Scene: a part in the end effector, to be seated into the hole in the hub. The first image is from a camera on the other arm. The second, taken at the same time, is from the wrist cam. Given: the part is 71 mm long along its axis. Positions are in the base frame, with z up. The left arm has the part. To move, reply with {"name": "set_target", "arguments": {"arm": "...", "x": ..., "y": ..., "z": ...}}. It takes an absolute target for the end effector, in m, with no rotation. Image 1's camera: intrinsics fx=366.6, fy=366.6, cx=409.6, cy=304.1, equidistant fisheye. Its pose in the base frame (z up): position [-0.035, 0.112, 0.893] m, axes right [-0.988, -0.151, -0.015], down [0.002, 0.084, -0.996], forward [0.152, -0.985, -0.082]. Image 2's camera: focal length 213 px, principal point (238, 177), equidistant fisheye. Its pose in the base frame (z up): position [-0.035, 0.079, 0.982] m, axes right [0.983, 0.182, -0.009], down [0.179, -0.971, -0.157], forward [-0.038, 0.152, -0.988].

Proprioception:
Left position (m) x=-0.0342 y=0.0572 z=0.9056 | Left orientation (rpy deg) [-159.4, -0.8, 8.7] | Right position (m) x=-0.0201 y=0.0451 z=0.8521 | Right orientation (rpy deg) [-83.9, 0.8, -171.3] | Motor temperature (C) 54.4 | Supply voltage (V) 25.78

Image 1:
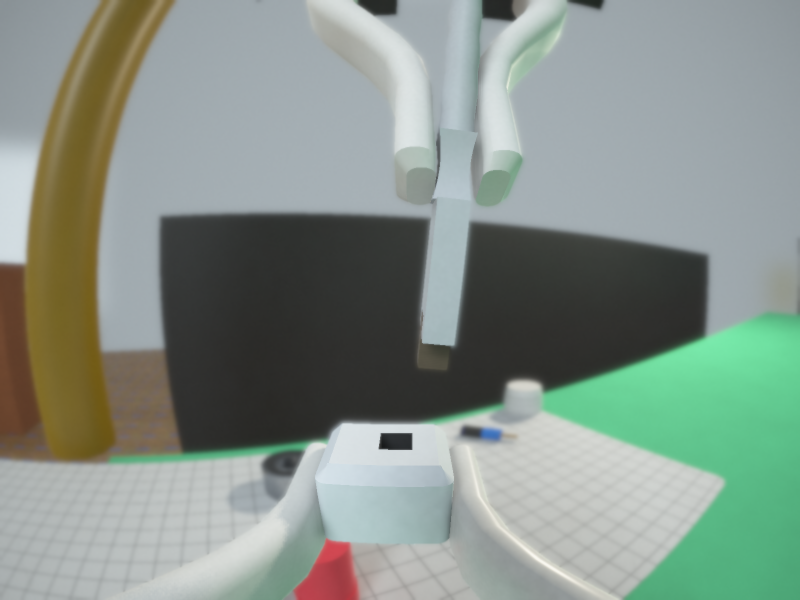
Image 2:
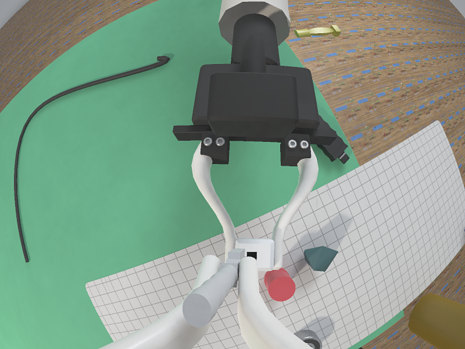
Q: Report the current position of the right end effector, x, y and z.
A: x=-0.0201 y=0.0451 z=0.8521
